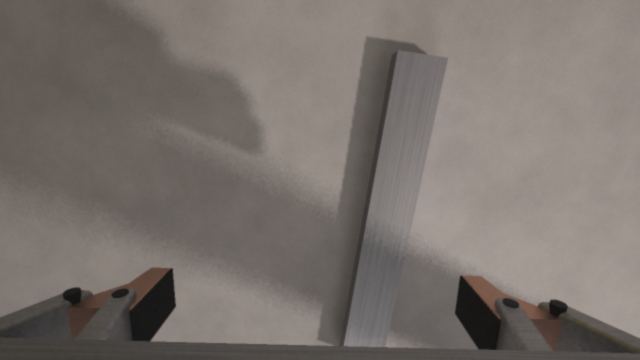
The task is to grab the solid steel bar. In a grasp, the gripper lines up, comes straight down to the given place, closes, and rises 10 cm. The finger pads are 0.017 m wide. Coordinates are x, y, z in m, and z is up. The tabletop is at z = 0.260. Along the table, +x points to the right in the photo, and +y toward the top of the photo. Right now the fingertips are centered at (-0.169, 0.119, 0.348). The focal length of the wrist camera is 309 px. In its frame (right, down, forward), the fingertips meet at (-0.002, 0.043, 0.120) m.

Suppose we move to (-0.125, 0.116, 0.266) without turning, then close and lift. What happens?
It's held firmly, and lifts cleanly.
